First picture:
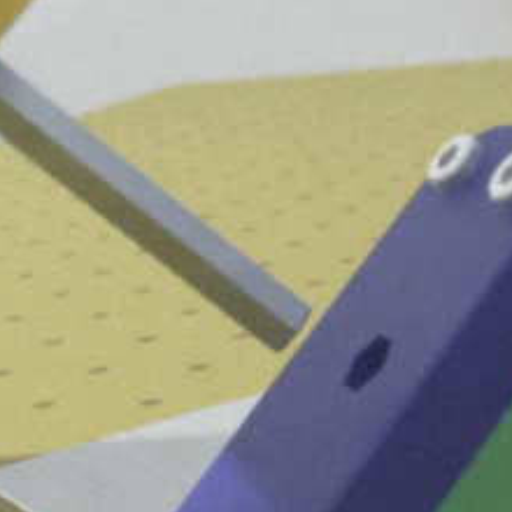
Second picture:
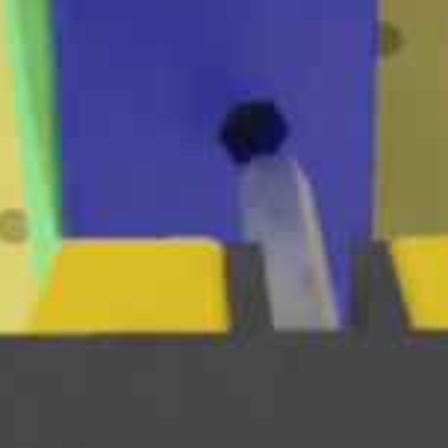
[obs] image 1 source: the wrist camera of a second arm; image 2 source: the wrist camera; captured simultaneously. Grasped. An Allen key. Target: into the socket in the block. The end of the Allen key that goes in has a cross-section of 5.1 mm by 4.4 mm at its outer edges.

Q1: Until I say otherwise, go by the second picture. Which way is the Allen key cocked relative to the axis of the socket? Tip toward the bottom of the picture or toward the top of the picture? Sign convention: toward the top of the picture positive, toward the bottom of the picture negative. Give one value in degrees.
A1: +0.3
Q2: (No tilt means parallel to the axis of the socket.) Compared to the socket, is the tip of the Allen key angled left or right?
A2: Right.
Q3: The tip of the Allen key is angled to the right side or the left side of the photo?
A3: It is angled to the right side.
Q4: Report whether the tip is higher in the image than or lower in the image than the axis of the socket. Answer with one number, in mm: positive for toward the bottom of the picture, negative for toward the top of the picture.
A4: +2
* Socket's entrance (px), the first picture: (367, 363)
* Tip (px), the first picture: (293, 330)
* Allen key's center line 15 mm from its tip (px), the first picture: (143, 212)
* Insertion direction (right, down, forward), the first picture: [0.70, 0.64, 0.31]
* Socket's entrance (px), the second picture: (253, 133)
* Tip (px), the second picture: (273, 183)
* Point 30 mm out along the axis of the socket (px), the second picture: (352, 278)
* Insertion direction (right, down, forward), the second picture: [-0.14, -0.45, 0.88]
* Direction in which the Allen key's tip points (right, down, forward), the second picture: [0.02, -0.46, 0.89]
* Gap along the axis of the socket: 7 mm
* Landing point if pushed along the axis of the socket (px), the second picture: (254, 154)
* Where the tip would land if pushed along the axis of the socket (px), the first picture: (355, 380)
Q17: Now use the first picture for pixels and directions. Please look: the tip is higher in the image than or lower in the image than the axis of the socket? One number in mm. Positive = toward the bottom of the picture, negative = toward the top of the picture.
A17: +2
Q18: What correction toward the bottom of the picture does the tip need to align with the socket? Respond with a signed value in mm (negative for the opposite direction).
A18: -2
